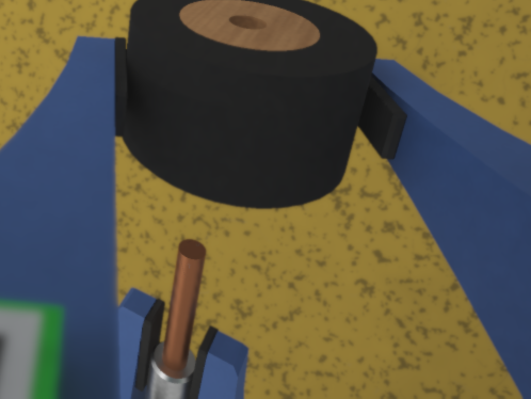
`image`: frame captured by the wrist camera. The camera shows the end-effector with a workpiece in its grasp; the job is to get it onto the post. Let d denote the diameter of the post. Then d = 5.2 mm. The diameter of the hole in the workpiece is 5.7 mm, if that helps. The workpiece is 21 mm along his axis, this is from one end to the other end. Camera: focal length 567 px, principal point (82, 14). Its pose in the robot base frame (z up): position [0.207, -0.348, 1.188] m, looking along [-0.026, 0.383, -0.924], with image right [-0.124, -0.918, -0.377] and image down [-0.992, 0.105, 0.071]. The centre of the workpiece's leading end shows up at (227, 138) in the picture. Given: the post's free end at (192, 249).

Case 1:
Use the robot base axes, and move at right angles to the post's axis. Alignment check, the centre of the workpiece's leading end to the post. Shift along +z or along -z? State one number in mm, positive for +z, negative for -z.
-3
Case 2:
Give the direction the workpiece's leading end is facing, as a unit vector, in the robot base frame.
[-0.93, 0.29, -0.24]
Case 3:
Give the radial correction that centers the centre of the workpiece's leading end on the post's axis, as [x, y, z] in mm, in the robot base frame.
[1.6, 2.8, -2.7]
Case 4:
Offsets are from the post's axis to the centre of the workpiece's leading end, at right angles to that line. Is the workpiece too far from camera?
No
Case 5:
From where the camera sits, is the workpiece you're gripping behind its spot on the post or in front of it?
In front
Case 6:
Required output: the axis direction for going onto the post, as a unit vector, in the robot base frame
[-0.93, 0.29, -0.24]
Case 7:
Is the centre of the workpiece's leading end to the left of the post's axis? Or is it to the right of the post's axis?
right
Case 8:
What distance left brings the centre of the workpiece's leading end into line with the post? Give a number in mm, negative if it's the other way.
+3
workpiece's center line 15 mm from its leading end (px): (241, 56)
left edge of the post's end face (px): (178, 245)
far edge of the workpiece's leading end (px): (234, 90)
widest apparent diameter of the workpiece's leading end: 229 px
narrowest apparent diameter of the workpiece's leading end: 117 px
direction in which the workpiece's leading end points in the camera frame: [-0.06, 0.93, 0.36]
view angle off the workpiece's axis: 59°
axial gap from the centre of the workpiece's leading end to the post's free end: 27 mm
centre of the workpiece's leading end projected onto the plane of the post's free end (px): (205, 264)
